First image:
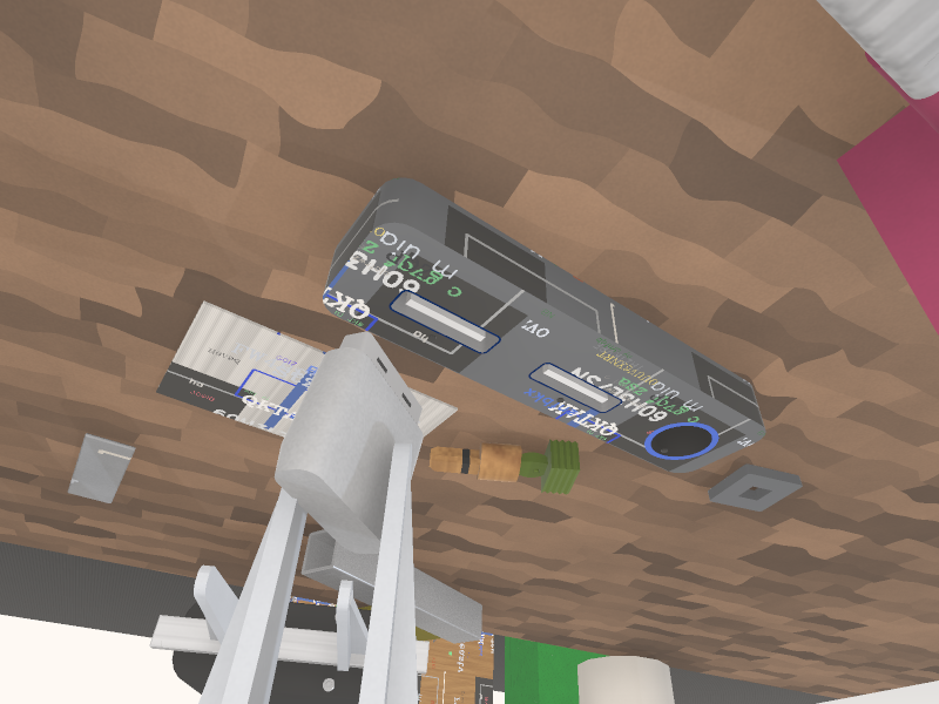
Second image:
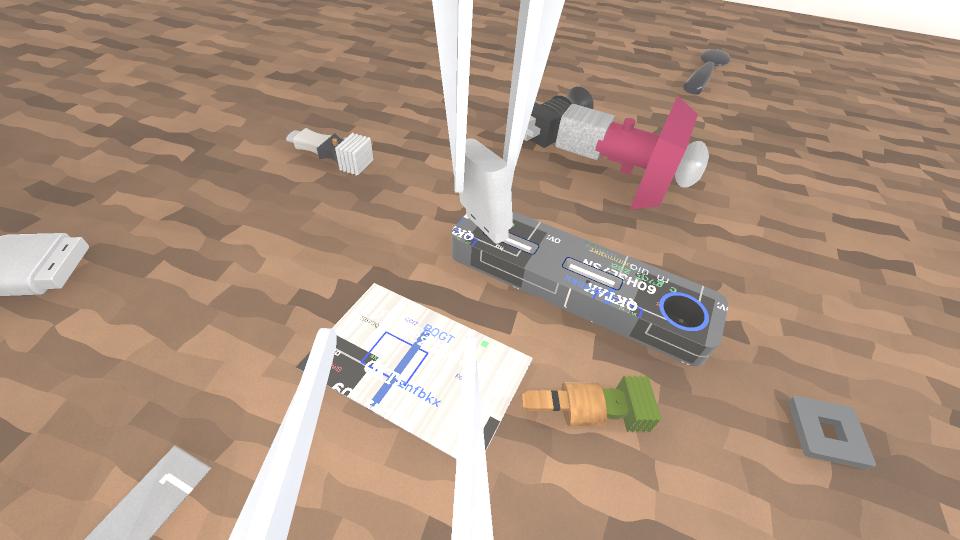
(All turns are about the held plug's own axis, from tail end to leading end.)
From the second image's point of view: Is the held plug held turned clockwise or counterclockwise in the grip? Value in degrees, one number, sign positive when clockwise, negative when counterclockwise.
-26
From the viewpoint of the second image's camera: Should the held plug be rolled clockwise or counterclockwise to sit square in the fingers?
Clockwise
